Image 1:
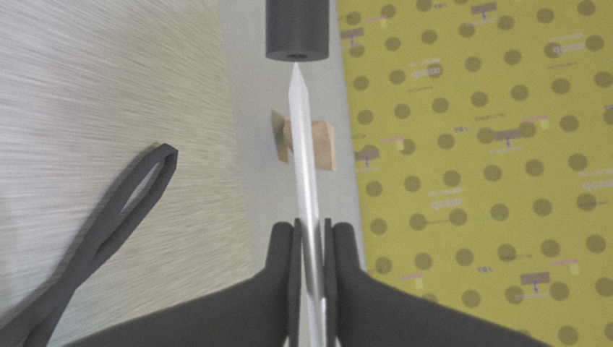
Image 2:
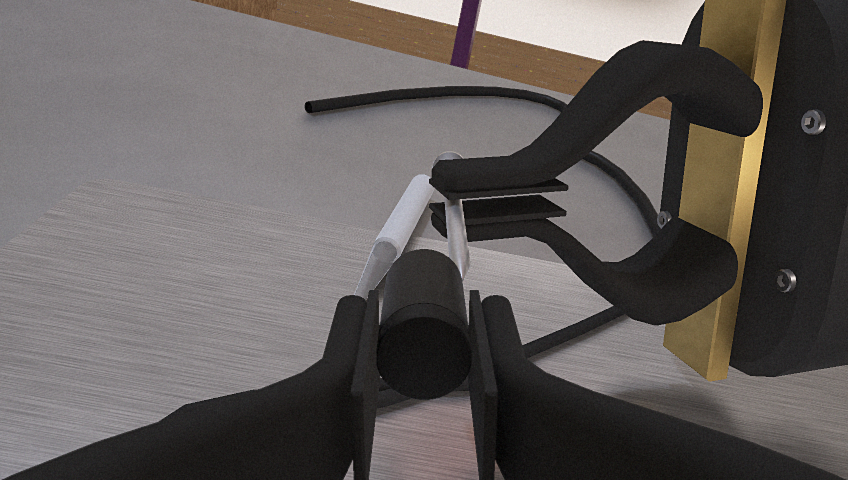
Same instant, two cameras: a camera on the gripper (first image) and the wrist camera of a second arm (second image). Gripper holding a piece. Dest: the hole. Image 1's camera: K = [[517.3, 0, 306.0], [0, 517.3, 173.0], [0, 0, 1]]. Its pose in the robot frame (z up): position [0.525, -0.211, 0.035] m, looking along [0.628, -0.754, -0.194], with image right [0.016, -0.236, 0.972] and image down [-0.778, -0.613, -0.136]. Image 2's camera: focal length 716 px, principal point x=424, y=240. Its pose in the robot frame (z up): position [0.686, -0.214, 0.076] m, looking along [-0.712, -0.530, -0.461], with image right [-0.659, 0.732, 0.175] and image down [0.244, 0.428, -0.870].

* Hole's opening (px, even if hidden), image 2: x=423, y=285
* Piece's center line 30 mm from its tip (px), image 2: x=454, y=211
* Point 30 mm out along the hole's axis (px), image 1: x=296, y=210
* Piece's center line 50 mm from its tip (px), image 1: x=319, y=332
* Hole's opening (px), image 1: x=297, y=56
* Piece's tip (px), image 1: x=295, y=62
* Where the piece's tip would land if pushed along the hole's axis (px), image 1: x=295, y=50
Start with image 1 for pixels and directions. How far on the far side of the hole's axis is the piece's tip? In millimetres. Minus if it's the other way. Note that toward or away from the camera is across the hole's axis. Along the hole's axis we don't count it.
-6
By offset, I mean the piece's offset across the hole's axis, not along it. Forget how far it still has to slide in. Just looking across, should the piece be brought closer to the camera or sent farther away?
farther away
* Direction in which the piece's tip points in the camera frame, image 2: [0.00, 0.42, -0.91]
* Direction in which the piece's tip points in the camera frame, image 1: [-0.09, -1.00, -0.04]
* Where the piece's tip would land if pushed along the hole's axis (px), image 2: x=462, y=285
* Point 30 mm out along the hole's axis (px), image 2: x=423, y=227
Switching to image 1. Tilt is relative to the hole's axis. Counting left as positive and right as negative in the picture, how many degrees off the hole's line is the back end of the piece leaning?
-5°
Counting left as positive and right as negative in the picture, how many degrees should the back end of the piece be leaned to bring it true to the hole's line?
5°
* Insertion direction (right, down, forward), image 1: [0.01, -1.00, -0.04]
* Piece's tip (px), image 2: x=461, y=280
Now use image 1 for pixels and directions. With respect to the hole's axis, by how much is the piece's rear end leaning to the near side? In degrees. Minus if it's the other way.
0
